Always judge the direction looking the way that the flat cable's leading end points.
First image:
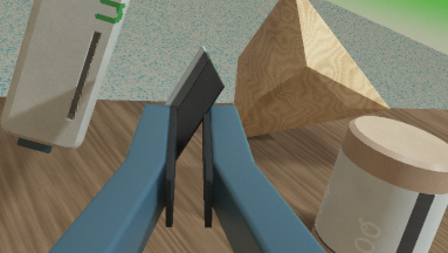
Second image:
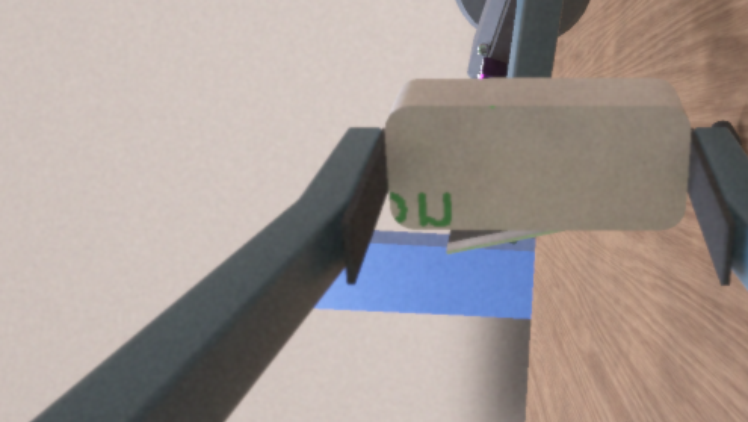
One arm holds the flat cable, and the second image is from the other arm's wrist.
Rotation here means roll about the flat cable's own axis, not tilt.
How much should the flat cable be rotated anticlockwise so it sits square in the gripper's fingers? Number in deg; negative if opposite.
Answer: 31

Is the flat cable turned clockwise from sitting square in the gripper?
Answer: yes
